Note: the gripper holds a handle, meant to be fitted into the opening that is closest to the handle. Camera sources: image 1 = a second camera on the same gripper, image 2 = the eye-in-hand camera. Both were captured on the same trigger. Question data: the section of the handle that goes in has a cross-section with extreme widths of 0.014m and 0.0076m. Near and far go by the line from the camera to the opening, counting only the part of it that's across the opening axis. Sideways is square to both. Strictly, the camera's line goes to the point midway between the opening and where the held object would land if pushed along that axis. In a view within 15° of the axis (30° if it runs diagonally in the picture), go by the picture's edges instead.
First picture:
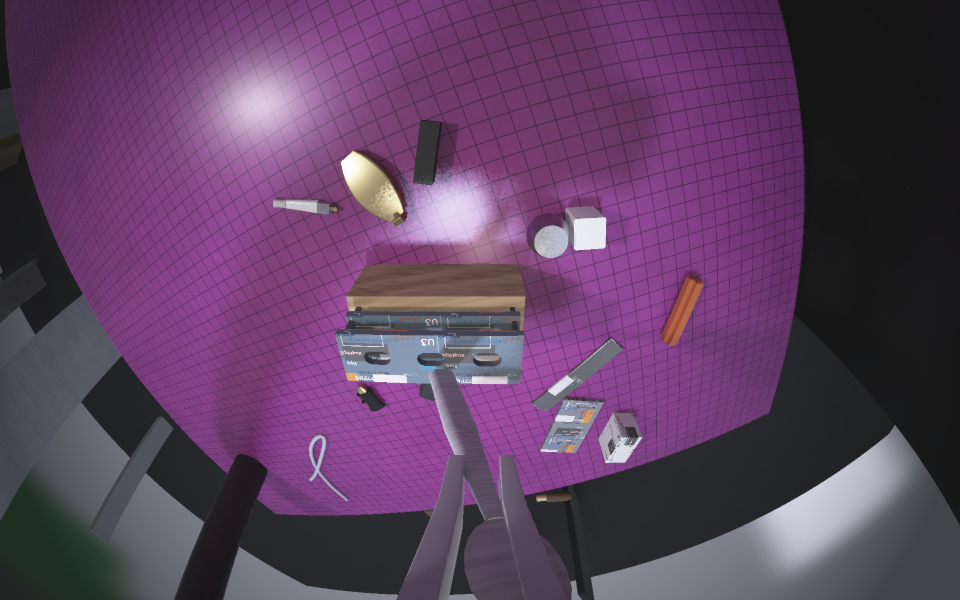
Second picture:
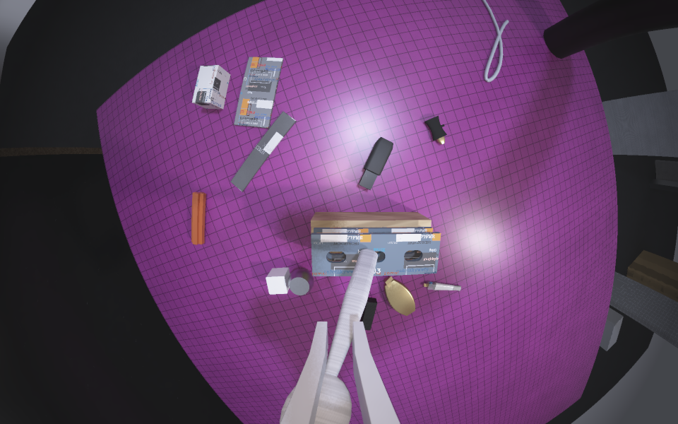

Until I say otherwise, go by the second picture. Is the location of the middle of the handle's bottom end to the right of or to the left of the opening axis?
Left

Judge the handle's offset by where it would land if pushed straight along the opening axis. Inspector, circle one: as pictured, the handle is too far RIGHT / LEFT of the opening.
Left
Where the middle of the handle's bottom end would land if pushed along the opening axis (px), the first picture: [441, 367]

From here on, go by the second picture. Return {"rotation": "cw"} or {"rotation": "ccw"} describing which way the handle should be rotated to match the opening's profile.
{"rotation": "ccw"}

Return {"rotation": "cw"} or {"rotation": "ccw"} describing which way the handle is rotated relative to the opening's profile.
{"rotation": "cw"}
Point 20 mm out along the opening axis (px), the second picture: [379, 266]
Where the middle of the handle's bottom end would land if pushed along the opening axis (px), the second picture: [369, 250]
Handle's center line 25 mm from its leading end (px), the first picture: [448, 394]
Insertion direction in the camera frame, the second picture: [0.00, -0.16, 0.99]
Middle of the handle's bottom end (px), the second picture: [369, 251]
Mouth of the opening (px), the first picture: [431, 359]
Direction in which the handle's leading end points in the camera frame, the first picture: [-0.25, -0.25, 0.93]
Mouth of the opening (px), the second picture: [375, 256]
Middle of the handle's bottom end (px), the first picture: [440, 372]

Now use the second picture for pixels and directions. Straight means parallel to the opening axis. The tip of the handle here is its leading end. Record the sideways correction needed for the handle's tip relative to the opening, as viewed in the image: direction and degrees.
Left, 19°

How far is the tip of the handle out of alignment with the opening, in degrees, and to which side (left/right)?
19 degrees, right

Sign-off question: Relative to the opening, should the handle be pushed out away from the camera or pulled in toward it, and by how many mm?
Out away from the camera, 7 mm

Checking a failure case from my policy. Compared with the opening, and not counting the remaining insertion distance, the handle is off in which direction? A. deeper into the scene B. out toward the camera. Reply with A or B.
B

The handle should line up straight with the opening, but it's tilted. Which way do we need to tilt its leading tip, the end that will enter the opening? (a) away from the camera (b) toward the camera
a
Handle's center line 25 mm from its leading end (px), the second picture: [363, 271]
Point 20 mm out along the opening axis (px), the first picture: [426, 384]

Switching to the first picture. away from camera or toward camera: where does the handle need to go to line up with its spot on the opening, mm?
toward camera, 5 mm

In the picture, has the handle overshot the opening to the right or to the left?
It has overshot to the right.

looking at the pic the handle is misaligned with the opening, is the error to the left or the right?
to the right
